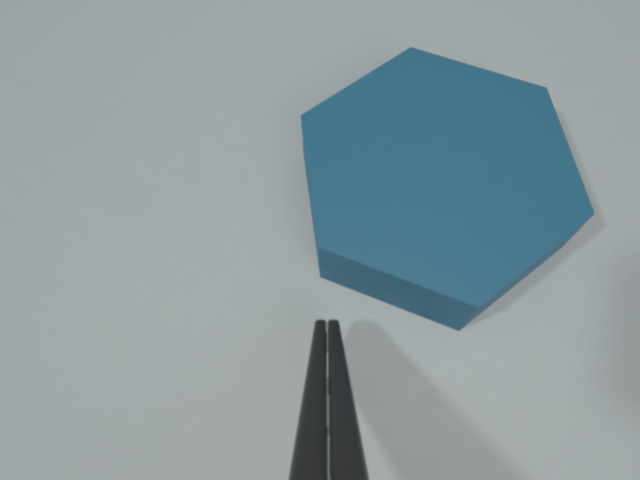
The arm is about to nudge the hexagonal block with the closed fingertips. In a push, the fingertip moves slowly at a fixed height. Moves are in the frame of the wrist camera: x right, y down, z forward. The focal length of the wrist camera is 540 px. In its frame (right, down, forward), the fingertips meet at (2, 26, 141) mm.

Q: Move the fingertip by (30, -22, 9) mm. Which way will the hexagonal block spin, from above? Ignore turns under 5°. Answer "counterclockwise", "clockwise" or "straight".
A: counterclockwise
